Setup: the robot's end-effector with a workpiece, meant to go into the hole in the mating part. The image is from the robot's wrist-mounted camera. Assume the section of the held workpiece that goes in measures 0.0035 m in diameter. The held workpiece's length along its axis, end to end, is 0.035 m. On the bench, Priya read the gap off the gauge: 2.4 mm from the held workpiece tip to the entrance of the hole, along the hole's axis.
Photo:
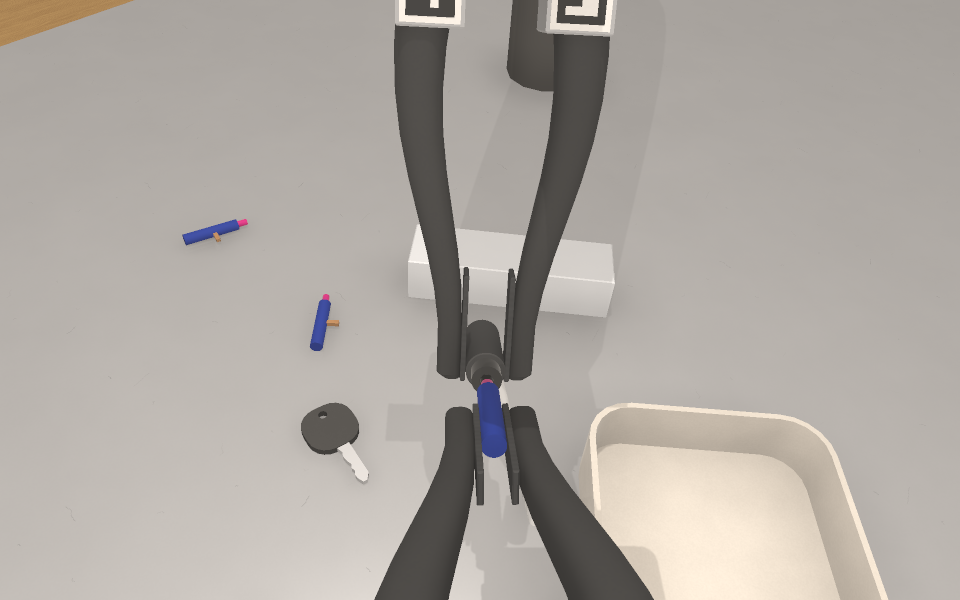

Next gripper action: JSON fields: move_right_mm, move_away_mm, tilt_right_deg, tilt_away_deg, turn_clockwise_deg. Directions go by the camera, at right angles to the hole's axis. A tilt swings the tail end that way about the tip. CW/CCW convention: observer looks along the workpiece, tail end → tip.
{"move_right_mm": 0.0, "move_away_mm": 0.0, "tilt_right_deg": 0, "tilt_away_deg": 0, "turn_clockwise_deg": 0}
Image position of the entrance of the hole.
(486, 380)
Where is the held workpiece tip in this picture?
(487, 384)
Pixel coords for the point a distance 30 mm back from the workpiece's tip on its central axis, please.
(492, 435)
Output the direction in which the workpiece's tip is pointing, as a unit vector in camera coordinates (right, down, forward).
[-0.05, -0.30, 0.95]
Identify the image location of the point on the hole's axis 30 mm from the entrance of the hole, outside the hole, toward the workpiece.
(492, 430)
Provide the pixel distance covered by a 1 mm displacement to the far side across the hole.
3.2
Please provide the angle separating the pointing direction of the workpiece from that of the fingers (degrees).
0 deg
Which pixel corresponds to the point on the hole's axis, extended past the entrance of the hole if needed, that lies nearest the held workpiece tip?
(487, 384)
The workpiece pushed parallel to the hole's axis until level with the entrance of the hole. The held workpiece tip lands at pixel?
(486, 380)
